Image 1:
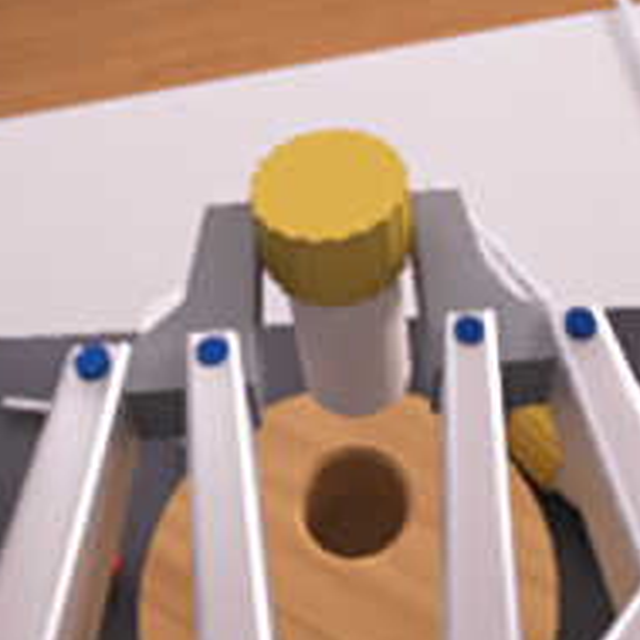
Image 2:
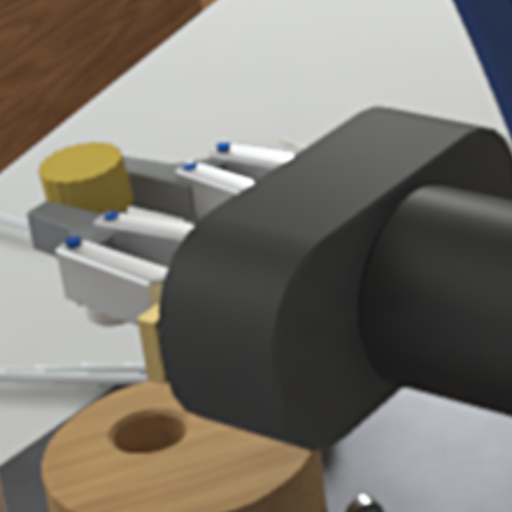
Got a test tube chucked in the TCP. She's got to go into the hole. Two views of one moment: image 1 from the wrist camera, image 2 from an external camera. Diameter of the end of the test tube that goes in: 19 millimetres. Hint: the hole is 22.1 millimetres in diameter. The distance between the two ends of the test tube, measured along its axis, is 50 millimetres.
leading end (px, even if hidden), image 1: (358,373)
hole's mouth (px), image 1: (354,502)
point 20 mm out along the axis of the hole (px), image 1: (352,454)
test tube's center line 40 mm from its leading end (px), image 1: (335,225)
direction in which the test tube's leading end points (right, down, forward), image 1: [0.06, 0.77, 0.64]
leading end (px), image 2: (119,310)
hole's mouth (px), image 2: (149,430)
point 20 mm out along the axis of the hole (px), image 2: (139,373)
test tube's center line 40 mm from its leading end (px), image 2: (88,192)
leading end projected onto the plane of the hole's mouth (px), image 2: (139,423)
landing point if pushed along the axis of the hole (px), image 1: (362,476)
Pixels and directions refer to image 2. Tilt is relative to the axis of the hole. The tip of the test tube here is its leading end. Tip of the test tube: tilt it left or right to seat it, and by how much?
Left by 4°
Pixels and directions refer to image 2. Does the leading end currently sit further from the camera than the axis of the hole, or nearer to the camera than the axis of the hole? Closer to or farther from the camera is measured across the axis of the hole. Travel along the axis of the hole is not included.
further
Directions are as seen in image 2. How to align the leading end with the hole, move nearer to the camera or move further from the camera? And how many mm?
nearer, 5.2 mm
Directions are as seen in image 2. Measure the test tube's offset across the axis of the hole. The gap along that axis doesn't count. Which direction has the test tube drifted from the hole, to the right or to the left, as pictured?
It has drifted to the left.
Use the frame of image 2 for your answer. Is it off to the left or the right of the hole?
left
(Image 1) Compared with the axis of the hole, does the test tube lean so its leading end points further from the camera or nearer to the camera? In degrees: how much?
nearer, 1°
